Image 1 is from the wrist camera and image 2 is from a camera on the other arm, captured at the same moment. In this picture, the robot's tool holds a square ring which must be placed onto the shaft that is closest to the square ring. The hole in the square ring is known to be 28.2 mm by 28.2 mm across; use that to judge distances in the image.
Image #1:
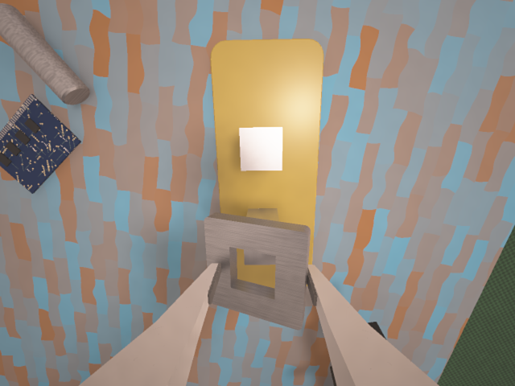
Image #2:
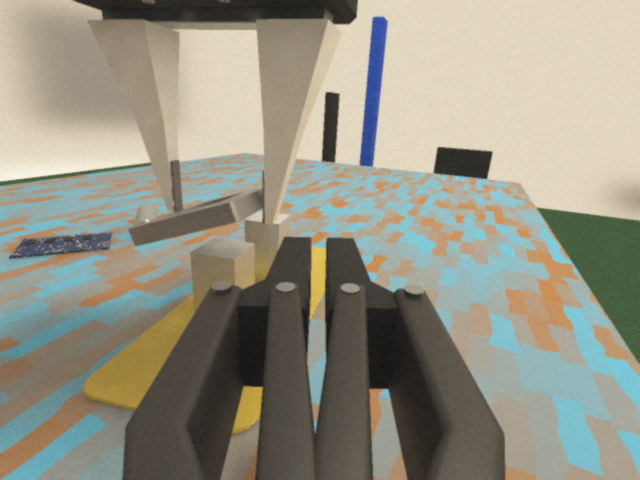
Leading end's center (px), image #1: (257, 264)
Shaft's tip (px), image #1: (262, 248)
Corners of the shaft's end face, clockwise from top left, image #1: (243, 231), (281, 231), (280, 264), (244, 264)
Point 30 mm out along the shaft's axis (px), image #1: (262, 275)
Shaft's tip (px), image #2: (223, 247)
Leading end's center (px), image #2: (216, 218)
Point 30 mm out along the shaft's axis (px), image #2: (221, 194)
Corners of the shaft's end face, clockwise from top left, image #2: (190, 252), (214, 237), (254, 243), (234, 259)
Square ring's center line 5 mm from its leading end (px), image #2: (213, 210)
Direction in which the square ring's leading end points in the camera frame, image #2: [0.27, 0.93, 0.24]
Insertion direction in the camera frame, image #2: [-0.05, 0.94, 0.33]
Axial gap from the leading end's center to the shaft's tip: 16.8 mm
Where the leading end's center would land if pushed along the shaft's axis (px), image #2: (217, 247)
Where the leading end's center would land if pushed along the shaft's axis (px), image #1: (258, 250)
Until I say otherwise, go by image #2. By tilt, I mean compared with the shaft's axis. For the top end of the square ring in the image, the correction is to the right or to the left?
right
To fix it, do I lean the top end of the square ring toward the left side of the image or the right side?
Right side
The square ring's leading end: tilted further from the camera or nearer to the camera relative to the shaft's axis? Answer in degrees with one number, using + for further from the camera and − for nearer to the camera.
-10.3
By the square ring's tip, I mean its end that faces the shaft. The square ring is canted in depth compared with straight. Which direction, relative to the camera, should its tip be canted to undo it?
Away from the camera
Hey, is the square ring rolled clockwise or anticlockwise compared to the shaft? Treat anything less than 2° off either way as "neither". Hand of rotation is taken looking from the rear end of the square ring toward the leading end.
neither
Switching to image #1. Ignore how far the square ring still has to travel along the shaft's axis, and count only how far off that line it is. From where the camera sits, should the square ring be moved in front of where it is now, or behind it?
in front
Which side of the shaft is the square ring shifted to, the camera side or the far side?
The far side, 1.6 mm.
